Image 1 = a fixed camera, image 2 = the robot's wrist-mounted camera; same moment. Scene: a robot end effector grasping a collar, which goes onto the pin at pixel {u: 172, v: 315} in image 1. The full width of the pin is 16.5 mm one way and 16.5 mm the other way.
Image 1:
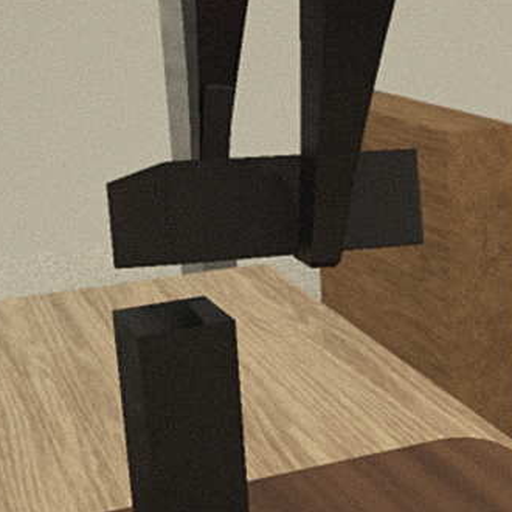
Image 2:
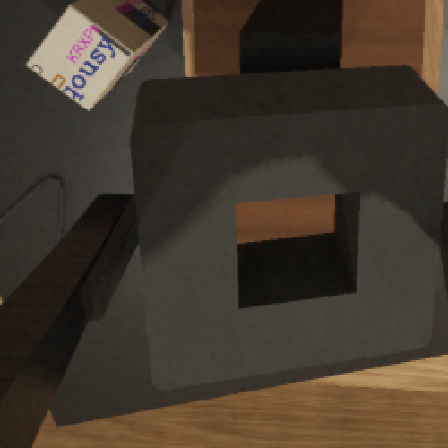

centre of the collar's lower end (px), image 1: [261, 257]
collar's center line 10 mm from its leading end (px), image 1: [256, 198]
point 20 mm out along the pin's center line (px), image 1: [162, 196]
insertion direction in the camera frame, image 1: [0.05, 0.95, 0.31]
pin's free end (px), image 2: [290, 82]
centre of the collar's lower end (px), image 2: [283, 193]
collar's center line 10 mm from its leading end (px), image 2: [293, 229]
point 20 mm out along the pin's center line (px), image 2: [277, 129]
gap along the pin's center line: 7.7 mm
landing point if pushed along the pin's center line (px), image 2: [287, 171]
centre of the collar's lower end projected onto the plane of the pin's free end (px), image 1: [264, 300]
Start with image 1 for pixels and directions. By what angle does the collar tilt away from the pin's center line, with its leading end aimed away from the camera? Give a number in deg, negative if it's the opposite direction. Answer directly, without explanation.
-14
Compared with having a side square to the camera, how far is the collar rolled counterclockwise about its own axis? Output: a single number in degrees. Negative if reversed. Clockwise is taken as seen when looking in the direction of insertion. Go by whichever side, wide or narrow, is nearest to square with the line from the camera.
19
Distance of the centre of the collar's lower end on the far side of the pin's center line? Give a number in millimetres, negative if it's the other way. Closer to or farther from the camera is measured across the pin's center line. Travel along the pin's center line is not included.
4.4
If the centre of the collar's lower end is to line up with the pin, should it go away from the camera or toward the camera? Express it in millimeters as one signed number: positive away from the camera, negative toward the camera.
-4.4
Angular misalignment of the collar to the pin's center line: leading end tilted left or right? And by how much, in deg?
1° right
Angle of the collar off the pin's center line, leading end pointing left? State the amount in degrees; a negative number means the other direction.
-1
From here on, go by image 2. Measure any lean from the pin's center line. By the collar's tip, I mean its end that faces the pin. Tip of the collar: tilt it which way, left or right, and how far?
14° to the right
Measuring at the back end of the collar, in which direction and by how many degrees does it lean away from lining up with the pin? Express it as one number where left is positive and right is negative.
-14°
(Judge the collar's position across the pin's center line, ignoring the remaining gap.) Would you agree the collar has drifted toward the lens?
No
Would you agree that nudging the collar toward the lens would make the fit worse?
No
